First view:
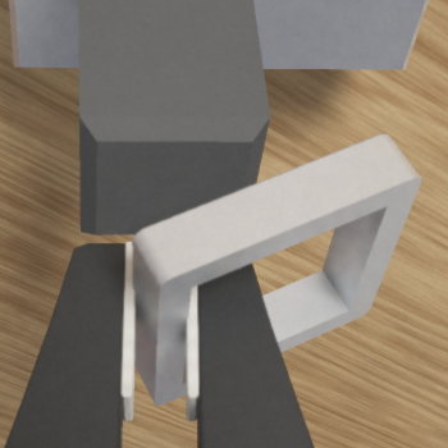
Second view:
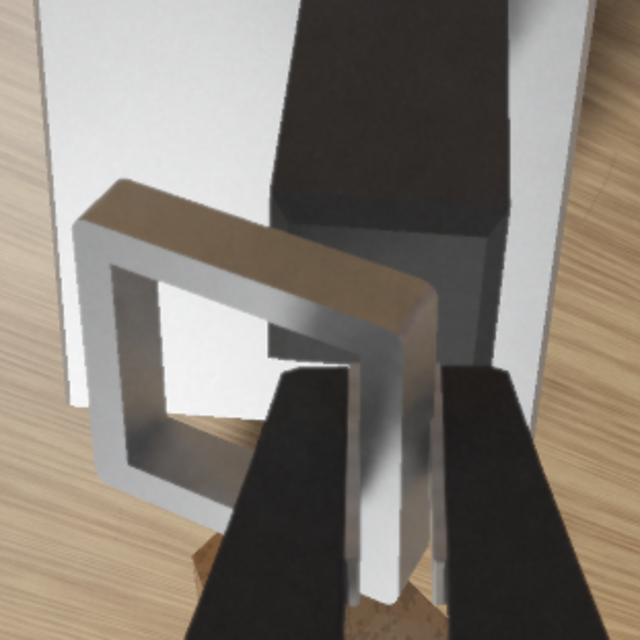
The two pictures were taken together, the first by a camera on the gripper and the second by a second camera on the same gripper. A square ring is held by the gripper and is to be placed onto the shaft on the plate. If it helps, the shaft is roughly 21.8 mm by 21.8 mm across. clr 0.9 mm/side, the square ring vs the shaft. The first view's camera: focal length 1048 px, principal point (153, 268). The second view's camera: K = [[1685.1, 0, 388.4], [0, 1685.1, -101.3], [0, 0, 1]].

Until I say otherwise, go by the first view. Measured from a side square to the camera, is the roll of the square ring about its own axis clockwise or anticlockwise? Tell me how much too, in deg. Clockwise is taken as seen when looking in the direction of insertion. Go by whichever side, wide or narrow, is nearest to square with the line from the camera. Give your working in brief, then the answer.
Across its leading end, its midline runs from (131, 305) to (363, 209)
Square to the camera, that would run from (139, 324) to (365, 185)
So it's rolled about 21° clockwise
Answer: 21° clockwise
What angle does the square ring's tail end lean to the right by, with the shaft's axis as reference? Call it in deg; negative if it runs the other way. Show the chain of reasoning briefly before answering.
Leading end at (251, 255)
10 mm back along its center line: (293, 324)
If it were straight, that would be at (259, 328)
The difference has a component of 34.7 px to the right
At about 8.94 px/mm, that's 34.7 / 8.94 = 3.9 mm
Its tail end leans asin(3.9 / 10) = 23° that way, so its leading end points to the left
Answer: 23
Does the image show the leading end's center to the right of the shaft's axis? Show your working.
Leading end at (251, 255), shaft at (170, 190)
Gap along the axis ≈ 9.1 mm
Pushed straight on, it lands at (243, 195)
Its miss has a component of 72.9 px to the right
Scale that way ≈ 8.24 px/mm
Offset = 72.9 / 8.24 = 8.8 mm
Answer: yes
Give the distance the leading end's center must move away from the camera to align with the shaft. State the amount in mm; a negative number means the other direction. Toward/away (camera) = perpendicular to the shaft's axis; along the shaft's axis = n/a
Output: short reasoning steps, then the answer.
The first view: leading end at (251, 255), shaft at (170, 190)
The second view: leading end at (274, 363), shaft at (383, 301)
Let g be the gap along the axis, d the offset away from the first view's camera, and s the offset to the right in the first view
s ≈ 8.9 mm
In the first view it looks 8.2 mm out along the axis: 0.78 g + 0.63 d - 0.03 s = 8.2
In the second view it looks 6.0 mm out along the axis: 0.72 g - 0.68 d + 0.11 s = 6.0
Solving: g = 9.1 mm, d = 2.2 mm
Answer: -2.2
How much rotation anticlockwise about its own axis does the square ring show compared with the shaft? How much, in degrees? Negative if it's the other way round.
3
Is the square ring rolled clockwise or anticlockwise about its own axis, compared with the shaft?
anticlockwise
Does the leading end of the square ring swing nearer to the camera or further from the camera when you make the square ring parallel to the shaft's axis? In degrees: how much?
7° further
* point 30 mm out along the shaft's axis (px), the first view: (185, 414)
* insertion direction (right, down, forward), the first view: [-0.04, -0.82, 0.57]
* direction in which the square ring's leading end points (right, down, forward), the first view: [-0.44, -0.78, 0.45]
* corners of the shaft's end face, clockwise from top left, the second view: (288, 223), (486, 237), (472, 374), (285, 360)
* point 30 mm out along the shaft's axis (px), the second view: (361, 587)
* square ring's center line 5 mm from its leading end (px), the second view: (245, 401)
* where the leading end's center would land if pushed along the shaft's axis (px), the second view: (285, 287)
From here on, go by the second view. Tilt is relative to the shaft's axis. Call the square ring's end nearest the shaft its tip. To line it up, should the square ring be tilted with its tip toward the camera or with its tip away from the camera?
Tilt it 2° with its tip toward the camera.
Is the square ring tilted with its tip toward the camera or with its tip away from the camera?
It's tilted 2° with its tip away from the camera.
